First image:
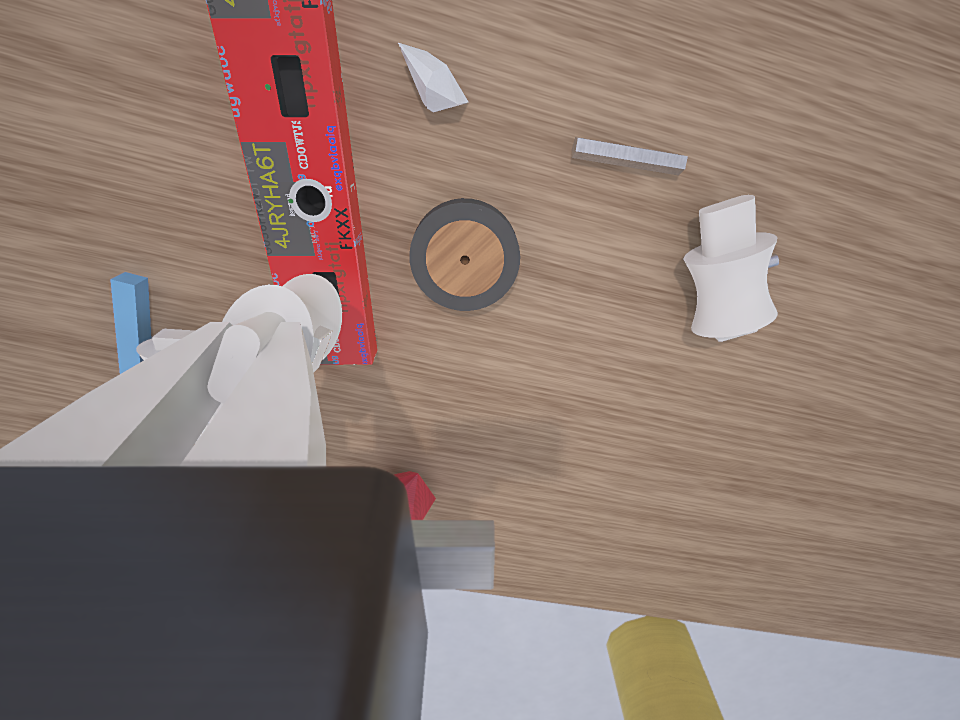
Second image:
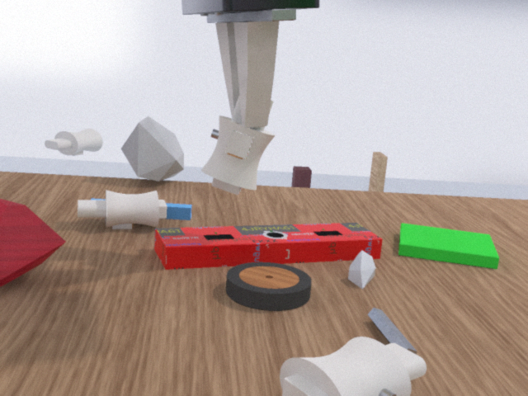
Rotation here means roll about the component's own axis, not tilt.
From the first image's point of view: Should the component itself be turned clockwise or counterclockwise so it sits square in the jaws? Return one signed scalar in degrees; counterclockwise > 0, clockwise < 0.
+25
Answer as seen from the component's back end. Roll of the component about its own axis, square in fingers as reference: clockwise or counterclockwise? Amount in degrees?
25° clockwise
